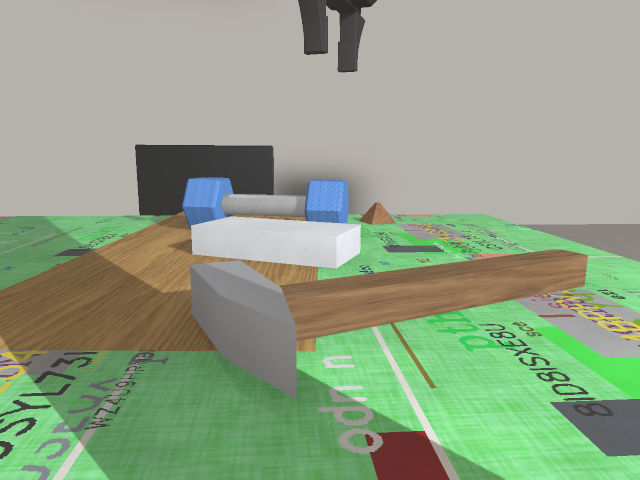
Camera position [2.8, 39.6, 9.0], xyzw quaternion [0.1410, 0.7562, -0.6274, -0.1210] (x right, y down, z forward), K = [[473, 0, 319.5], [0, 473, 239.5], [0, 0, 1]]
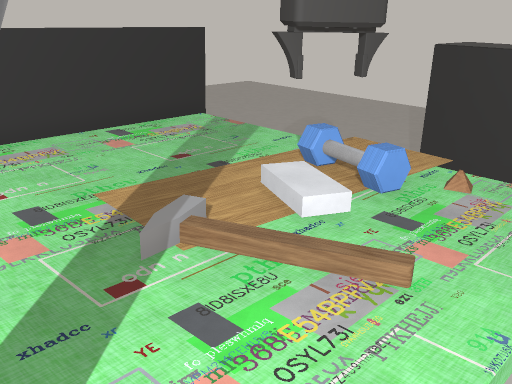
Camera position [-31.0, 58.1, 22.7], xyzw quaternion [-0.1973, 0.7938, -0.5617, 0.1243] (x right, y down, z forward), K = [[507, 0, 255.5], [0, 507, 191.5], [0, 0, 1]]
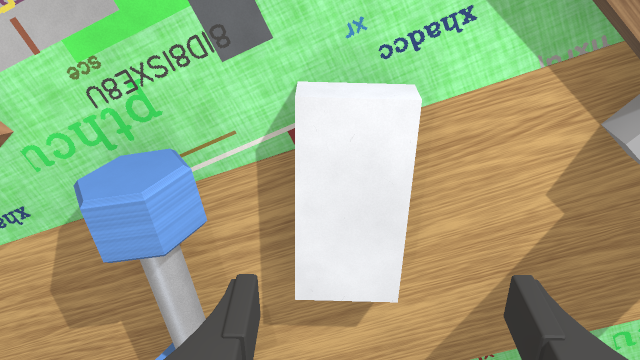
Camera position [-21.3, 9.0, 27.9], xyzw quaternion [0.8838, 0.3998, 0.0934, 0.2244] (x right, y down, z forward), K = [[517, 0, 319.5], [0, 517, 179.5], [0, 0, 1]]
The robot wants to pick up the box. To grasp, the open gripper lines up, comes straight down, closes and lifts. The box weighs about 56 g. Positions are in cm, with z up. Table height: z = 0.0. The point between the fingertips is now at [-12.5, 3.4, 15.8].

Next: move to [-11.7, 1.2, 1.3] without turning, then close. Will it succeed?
No

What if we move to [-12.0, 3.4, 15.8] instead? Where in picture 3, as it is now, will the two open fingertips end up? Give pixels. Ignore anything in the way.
[269, 303] and [514, 304]

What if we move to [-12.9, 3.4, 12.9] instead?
[260, 232] and [474, 232]

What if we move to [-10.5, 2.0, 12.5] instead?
[281, 284] and [476, 284]

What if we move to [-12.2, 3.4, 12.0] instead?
[277, 230] and [479, 230]

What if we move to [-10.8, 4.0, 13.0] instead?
[314, 260] and [523, 260]

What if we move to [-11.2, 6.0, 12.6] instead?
[349, 214] and [564, 215]

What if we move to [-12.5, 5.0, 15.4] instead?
[298, 258] and [548, 259]
